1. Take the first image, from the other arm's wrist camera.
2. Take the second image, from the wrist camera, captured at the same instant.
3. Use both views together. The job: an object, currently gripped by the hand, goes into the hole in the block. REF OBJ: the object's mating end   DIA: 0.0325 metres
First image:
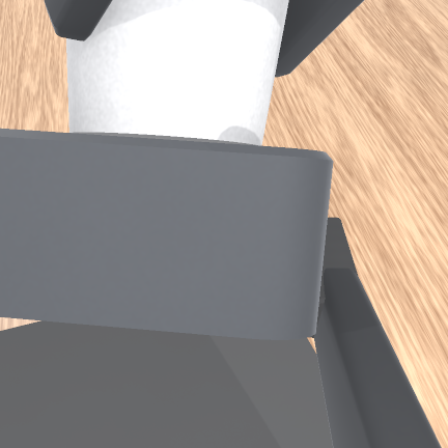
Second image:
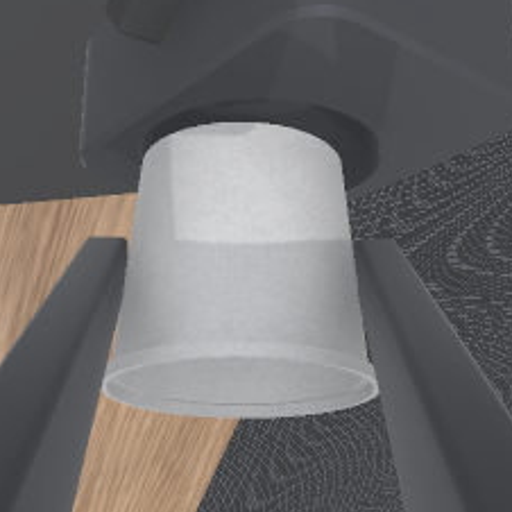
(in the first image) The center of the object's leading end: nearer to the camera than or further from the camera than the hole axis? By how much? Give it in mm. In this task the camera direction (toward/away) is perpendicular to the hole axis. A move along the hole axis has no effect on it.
2.1 mm further
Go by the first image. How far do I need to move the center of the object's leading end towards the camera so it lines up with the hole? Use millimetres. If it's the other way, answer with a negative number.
2.1
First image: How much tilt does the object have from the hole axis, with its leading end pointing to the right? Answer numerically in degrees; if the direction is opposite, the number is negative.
-0.1
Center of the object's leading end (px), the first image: [165, 140]
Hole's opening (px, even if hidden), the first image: [151, 148]
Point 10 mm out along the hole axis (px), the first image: [155, 88]
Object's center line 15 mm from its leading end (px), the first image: [172, 50]
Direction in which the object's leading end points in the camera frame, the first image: [-0.07, 0.99, 0.11]
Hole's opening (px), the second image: [260, 159]
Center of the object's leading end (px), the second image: [242, 168]
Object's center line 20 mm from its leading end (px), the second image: [241, 284]
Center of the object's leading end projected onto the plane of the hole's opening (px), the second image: [242, 160]
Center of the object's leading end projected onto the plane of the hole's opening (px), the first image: [164, 150]
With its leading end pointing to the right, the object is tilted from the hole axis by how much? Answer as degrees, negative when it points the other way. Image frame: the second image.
0.0
